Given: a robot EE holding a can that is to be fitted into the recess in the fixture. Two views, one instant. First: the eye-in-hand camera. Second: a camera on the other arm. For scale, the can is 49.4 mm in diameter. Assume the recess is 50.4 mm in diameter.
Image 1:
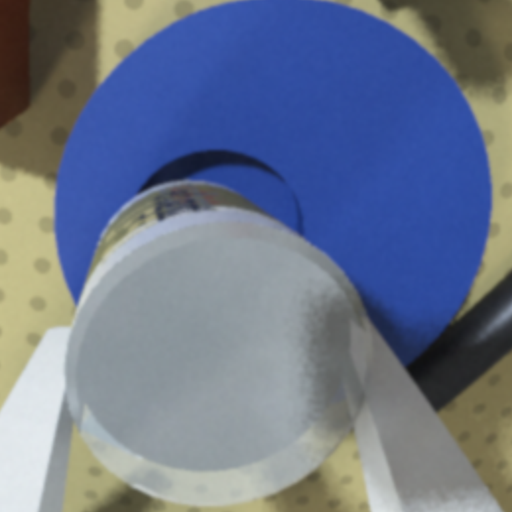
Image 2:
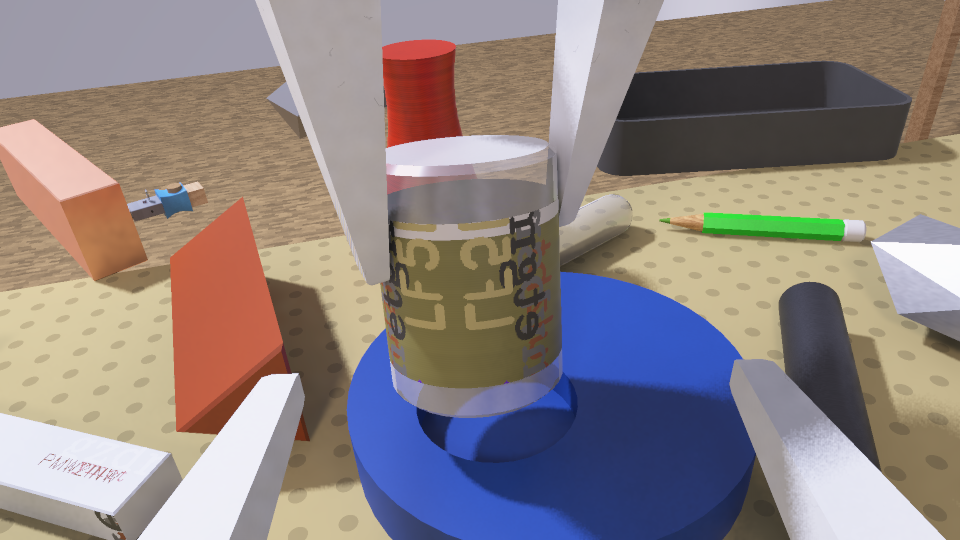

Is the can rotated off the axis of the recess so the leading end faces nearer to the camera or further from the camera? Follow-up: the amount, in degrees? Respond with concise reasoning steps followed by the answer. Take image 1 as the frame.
Leading end at (189,275)
50 mm back along its center line: (212,346)
If it were straight, that would be at (188,393)
The difference has a component of 42.8 px nearer to the camera
At about 4.51 px/mm, that's 42.8 / 4.51 = 9.5 mm
Its tail end leans asin(9.5 / 50) = 11° that way, so its leading end points further from the camera
So: 11° further

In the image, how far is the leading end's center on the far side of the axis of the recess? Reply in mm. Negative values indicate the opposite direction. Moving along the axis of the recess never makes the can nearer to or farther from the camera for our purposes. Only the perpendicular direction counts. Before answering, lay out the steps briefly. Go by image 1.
Image 1: leading end at (189,275), recess at (215,237)
Image 2: leading end at (477,375), recess at (496,400)
Let g be the gap along the axis, d the offset away from image 1's camera, and s the offset to the right in image 1
s ≈ -7.5 mm
In image 1 it looks 9.1 mm out along the axis: 0.38 g + 0.92 d + 0.05 s = 9.1
In image 2 it looks 7.5 mm out along the axis: 0.73 g - 0.6 d + 0.32 s = 7.5
Solving: g = 16.4 mm, d = 3.5 mm
So: 3.5

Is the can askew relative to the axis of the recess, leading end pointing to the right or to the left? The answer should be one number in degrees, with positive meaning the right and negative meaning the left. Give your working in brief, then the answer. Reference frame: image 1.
Leading end at (189,275)
50 mm back along its center line: (212,346)
If it were straight, that would be at (188,393)
The difference has a component of 26.4 px to the right
At about 5.55 px/mm, that's 26.4 / 5.55 = 4.8 mm
Its tail end leans asin(4.8 / 50) = 6° that way, so its leading end points to the left
So: -6

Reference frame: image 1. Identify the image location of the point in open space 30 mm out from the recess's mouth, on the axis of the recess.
(220,285)

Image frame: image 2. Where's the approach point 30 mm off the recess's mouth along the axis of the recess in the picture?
(491,323)

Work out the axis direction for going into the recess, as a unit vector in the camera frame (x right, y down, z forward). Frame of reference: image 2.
[0.06, 0.85, 0.53]

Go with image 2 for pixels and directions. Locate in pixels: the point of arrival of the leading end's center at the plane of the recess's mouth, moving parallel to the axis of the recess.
(481,416)

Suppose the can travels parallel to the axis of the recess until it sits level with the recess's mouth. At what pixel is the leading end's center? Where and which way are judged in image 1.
(189,250)
